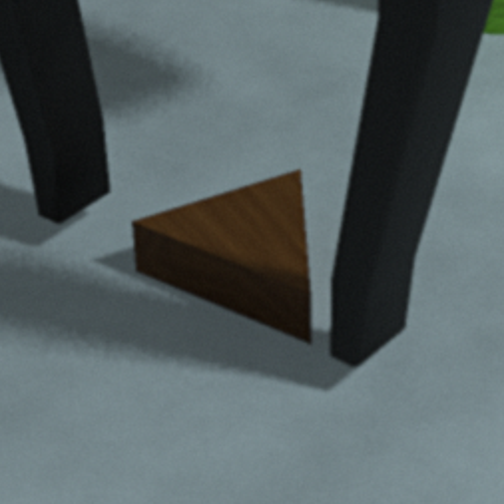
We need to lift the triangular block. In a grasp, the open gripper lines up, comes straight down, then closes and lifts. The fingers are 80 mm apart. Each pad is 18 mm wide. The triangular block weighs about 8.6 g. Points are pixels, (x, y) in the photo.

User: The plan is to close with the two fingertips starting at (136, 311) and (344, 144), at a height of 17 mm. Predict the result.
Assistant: A finger catches its edge, and pushes it aside.
